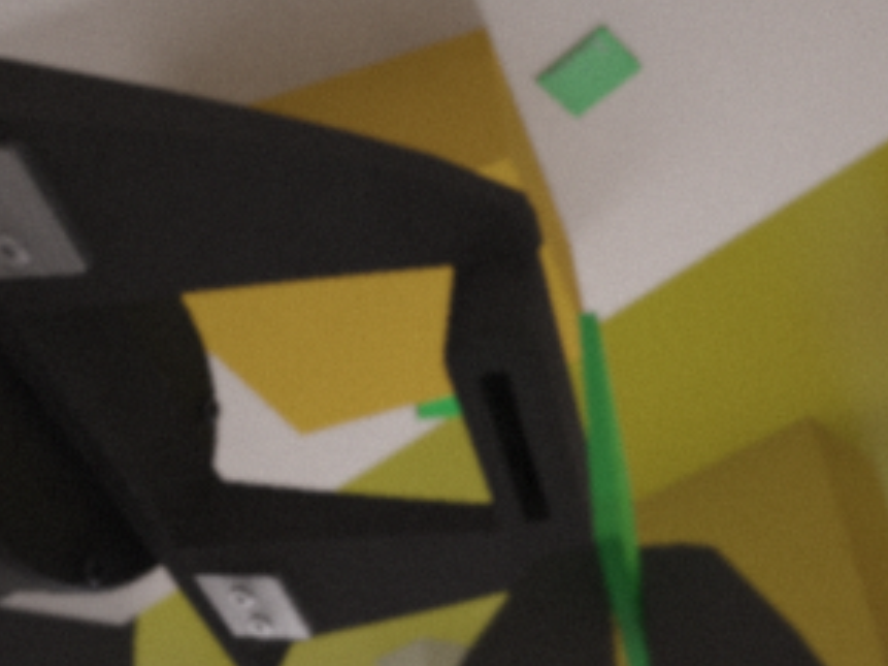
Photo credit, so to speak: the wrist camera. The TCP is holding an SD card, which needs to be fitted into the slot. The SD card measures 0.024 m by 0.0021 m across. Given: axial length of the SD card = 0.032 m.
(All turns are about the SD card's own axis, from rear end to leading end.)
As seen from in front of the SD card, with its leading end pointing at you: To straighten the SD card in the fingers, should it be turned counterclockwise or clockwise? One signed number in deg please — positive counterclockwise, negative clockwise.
+7

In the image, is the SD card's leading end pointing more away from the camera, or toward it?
away

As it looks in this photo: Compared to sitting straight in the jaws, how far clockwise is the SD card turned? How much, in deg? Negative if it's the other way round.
-7

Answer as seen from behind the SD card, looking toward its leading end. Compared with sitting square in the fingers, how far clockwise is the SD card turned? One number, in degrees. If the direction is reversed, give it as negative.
-7
